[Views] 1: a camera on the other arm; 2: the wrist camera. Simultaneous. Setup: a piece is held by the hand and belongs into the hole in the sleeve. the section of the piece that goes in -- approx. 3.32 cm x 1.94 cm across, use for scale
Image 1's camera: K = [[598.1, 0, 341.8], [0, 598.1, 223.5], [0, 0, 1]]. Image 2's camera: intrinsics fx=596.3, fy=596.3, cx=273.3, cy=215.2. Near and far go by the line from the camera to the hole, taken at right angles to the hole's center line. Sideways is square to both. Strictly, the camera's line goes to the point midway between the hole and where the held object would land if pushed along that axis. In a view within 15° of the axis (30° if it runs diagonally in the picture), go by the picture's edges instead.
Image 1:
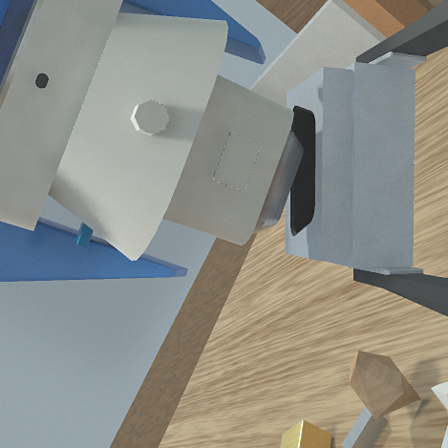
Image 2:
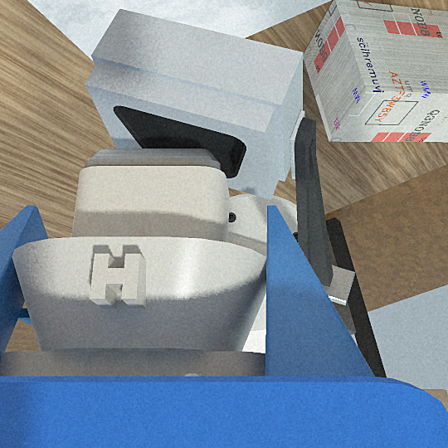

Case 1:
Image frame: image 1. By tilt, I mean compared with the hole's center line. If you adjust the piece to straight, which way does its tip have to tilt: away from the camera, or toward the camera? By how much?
Toward the camera, 5 degrees
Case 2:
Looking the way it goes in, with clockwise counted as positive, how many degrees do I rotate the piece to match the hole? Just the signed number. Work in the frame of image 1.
-3
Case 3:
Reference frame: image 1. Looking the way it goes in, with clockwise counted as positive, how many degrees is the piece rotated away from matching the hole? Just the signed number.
+3
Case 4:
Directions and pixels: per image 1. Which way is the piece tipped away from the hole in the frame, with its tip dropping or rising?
dropping
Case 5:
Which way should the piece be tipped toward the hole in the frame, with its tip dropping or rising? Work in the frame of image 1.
rising
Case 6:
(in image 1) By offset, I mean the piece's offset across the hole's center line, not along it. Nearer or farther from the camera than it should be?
nearer
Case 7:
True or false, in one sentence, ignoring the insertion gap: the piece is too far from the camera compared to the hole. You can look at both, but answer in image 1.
False, it is not too far from the camera.
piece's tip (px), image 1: (280, 185)
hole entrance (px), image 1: (302, 169)
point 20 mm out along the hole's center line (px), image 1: (226, 166)
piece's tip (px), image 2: (159, 162)
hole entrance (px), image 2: (183, 145)
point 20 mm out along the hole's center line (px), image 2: (152, 210)
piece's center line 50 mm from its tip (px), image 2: (144, 358)
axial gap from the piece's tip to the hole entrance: 6.2 mm
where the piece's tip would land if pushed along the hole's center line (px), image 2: (168, 143)
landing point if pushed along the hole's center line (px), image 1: (303, 185)
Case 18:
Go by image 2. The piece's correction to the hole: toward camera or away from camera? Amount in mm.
Toward camera, 2.9 mm.
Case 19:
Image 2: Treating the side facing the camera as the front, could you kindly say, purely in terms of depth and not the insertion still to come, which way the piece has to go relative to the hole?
Toward the front
